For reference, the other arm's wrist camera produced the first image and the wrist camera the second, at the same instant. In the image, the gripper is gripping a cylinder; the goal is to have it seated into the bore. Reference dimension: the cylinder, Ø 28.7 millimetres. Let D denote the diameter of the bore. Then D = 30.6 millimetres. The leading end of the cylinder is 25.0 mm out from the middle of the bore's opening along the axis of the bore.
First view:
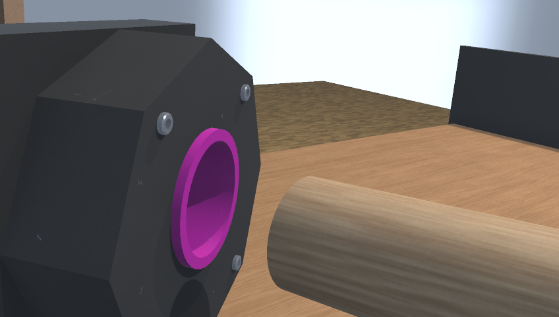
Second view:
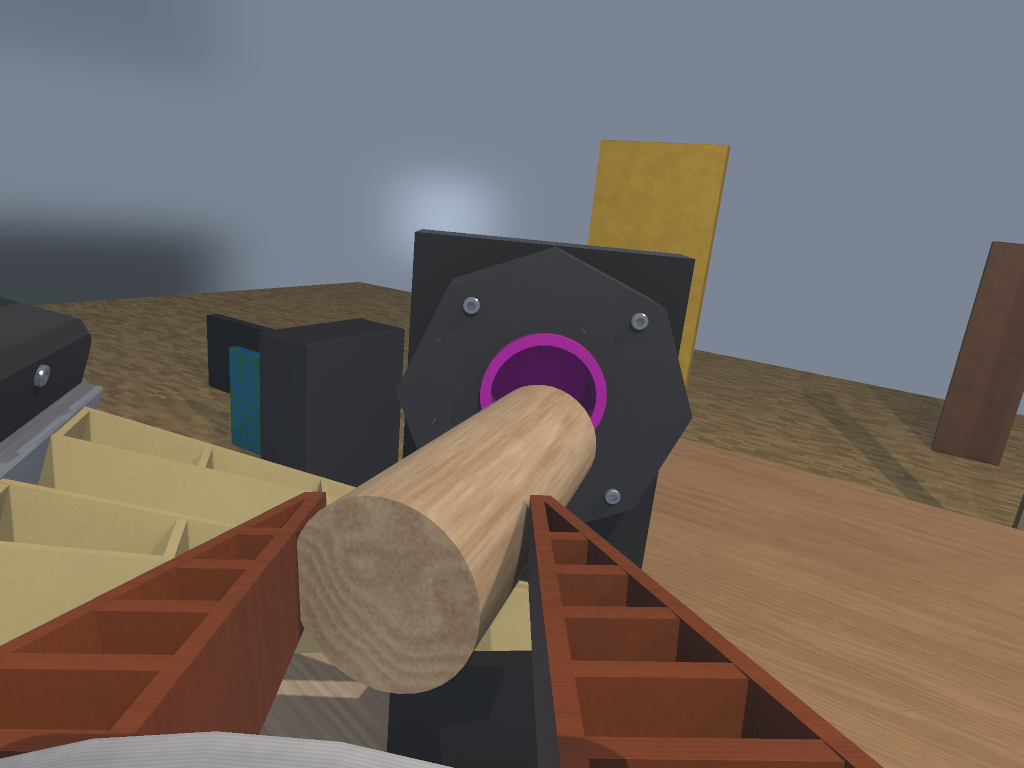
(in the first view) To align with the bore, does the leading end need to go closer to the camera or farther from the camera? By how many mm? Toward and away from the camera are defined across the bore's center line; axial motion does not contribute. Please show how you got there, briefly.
The first view: leading end at (302, 233), bore at (212, 198)
The second view: leading end at (540, 440), bore at (543, 397)
Let g be the gap along the axis, d the offset away from the first view's camera, and s the offset downward in the first view
s ≈ 4.4 mm
In the first view it looks 23.2 mm out along the axis: 0.93 g + 0.37 d - 0.01 s = 23.2
In the second view it looks -2.9 mm across the axis (right is positive): 0.77 d - 0.64 s = -2.9
Solving: g = 25.0 mm, d = -0.1 mm
Answer: 0.1 mm farther
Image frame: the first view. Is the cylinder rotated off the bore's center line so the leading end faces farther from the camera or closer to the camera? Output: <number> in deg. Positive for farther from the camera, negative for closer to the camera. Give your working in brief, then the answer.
If it were straight, the cylinder would be seen about 78° from end-on
It's seen about 60° from end-on
Its back end leans 78 - 60 = 18° closer to the camera, so its leading end points farther from the camera
Answer: 18
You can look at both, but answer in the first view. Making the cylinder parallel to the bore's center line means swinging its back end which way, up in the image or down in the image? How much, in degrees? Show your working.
Leading end at (302, 233)
50 mm back along its center line: (513, 293)
If it were straight, that would be at (517, 274)
The difference has a component of 17.8 px down in the image
At about 4.83 px/mm, that's 17.8 / 4.83 = 3.7 mm
Its back end leans asin(3.7 / 50) = 4° that way, so its leading end points up in the image
Answer: 4 degrees up
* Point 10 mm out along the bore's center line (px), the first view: (248, 205)
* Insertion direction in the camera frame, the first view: [-0.95, -0.14, 0.27]
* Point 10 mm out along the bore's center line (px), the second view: (545, 407)
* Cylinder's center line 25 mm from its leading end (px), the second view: (510, 470)
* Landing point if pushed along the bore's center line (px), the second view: (535, 409)
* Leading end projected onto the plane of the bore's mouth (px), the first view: (209, 215)
